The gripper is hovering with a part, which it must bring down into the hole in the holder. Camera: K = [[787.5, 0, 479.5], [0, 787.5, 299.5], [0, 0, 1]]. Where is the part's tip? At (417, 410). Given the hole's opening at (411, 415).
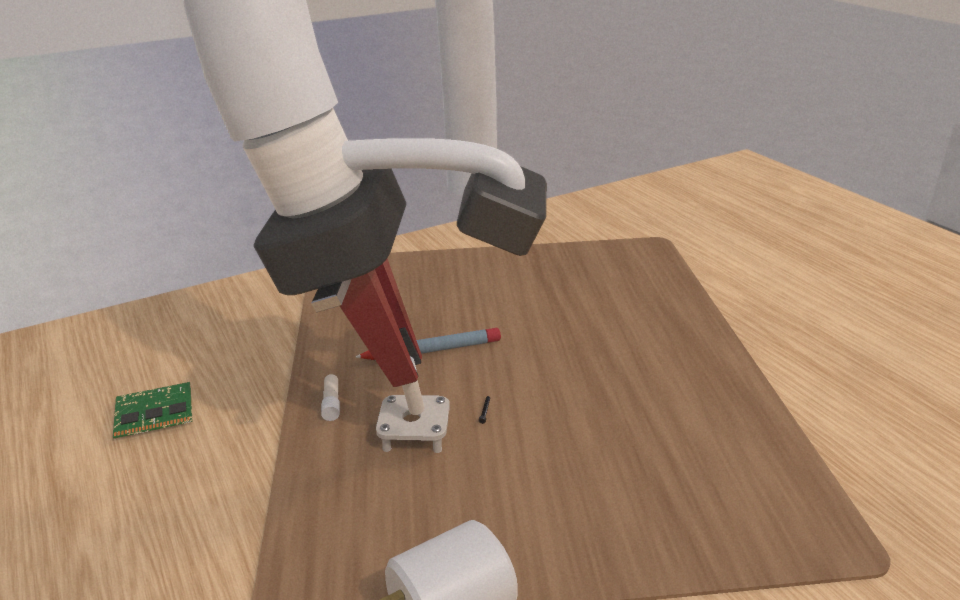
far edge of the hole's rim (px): (410, 409)
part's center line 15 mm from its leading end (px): (411, 390)
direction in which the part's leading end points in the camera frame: [0.16, 0.82, 0.55]
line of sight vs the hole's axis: 51°
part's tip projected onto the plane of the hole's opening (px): (418, 423)
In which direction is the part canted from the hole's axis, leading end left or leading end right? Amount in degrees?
right, 8°
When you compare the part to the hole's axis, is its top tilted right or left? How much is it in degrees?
left, 8°
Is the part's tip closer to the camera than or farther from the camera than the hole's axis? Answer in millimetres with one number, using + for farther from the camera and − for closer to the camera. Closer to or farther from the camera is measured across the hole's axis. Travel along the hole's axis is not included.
-7.6
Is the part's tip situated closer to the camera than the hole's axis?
yes
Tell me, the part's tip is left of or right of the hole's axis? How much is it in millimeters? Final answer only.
right, 3.5 mm
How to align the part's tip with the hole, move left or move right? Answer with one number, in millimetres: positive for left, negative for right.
+3.5
